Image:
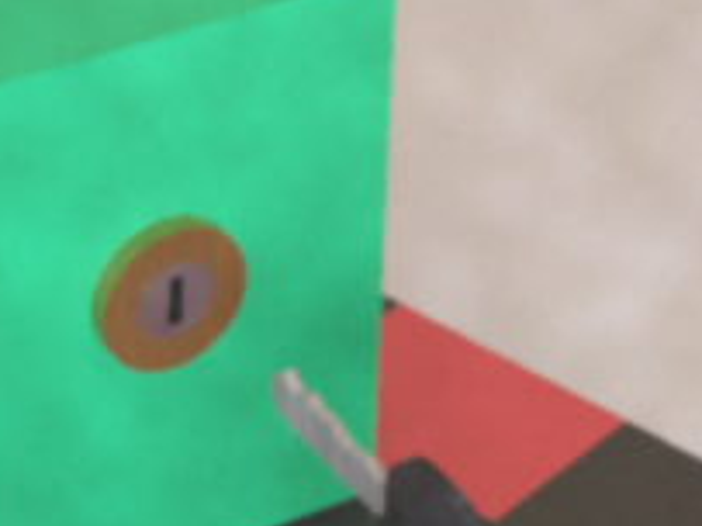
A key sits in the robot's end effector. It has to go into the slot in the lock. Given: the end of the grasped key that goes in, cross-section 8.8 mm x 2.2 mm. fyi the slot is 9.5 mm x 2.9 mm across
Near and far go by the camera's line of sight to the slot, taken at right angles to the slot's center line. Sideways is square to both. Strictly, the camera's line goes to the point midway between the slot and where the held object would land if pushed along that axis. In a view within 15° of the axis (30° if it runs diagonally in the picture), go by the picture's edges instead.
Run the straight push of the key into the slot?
No. Shift the key 2.4 mm left and 3.4 mm away from the camera. Then push it straight in.
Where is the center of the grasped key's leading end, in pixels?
(277, 381)
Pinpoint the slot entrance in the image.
(175, 300)
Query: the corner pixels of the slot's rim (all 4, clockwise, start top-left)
(168, 279), (183, 274), (182, 321), (168, 326)
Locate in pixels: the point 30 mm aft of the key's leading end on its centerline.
(379, 486)
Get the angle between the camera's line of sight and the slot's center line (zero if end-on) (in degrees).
46°
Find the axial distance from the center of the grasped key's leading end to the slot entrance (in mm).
32.0 mm
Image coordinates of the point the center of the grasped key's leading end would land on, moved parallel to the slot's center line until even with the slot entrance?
(175, 280)
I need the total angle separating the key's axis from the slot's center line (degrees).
1°
